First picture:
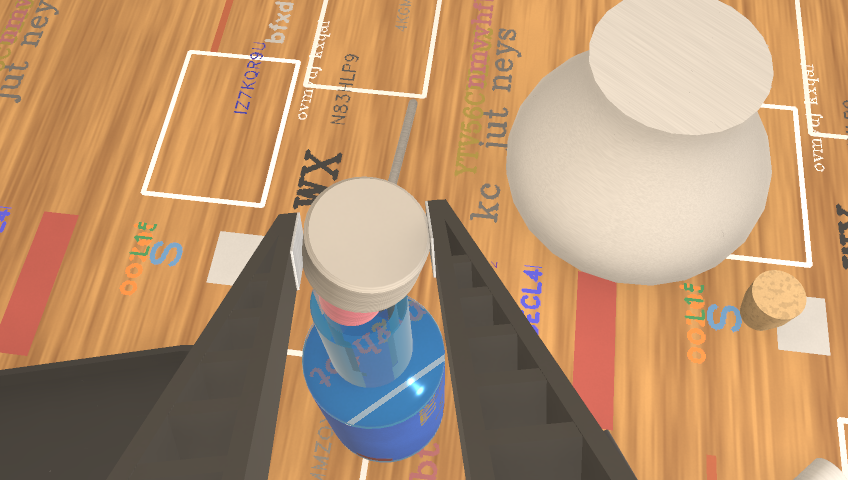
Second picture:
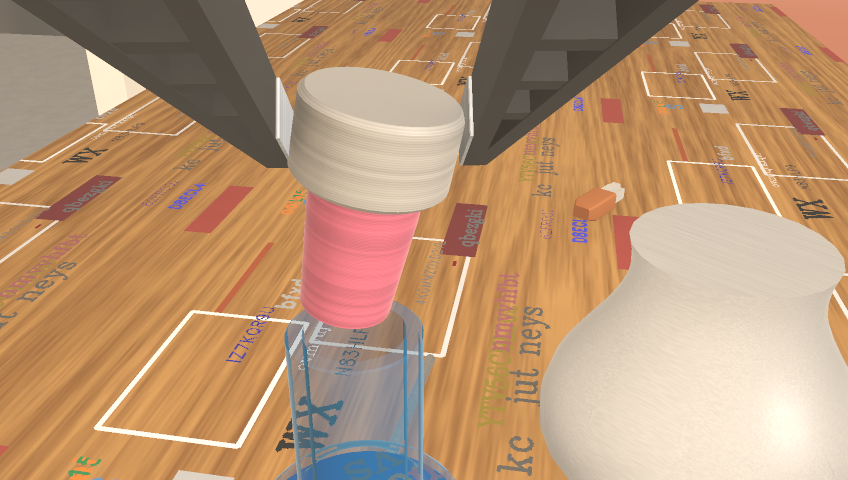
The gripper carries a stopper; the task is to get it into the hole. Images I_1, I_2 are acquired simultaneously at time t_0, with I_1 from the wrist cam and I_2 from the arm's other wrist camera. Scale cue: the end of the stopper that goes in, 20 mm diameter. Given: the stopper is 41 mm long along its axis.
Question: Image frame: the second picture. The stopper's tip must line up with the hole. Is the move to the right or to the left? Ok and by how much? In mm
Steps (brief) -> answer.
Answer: Leading end at x=345, y=301, hole at x=354, y=330
Gap along the axis ≈ 7.4 mm
Pushed straight in, it lands at x=347, y=333
Its miss has a component of 7.4 px to the left
Scale that way ≈ 5.18 px/mm
Offset = 7.4 / 5.18 = 1.4 mm
So: 1.4 mm right

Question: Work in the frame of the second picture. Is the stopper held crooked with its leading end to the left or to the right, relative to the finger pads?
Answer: left

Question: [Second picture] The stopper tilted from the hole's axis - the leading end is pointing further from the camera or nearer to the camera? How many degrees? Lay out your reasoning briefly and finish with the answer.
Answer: If it were straight, the stopper would be seen about 58° from end-on
It's seen about 56° from end-on
Its upper end leans 58 - 56 = 2° nearer to the camera, so its leading end points further from the camera
So: 2° further
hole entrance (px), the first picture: x=358, y=300
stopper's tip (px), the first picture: x=351, y=295
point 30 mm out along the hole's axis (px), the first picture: x=346, y=255
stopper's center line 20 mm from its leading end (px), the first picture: x=358, y=267
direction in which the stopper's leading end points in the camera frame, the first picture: [-0.18, 0.40, 0.90]
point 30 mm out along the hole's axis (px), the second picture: x=347, y=188
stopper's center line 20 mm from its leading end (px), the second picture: x=362, y=208
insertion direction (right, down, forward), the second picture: [0.00, 0.89, 0.46]
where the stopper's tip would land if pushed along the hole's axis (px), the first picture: x=353, y=305
